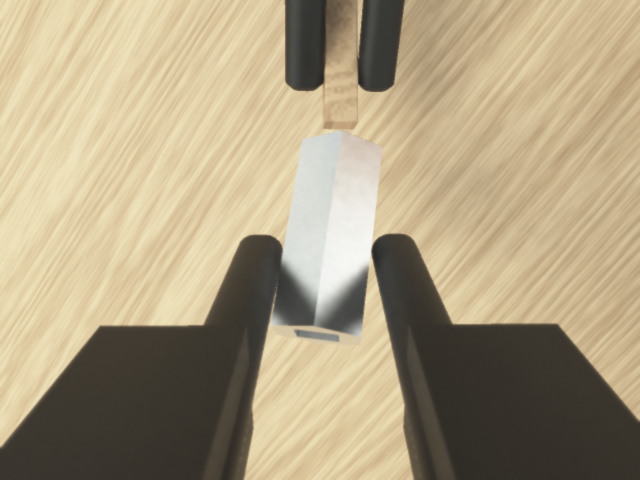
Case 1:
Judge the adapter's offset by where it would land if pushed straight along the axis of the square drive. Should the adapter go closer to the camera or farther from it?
Farther
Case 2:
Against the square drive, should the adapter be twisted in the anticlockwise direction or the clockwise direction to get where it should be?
clockwise
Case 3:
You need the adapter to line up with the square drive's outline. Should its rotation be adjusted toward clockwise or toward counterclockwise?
It should be adjusted toward clockwise.
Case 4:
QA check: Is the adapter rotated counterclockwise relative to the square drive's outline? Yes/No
Yes
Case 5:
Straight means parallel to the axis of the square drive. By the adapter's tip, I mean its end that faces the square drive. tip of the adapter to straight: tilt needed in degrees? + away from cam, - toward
-19°
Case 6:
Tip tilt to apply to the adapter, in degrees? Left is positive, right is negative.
+7°
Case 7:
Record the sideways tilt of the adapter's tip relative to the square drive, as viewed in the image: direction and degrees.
Right, 7°
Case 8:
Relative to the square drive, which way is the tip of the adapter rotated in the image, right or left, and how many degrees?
Right, 7 degrees
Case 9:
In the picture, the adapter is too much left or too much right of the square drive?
Too much right
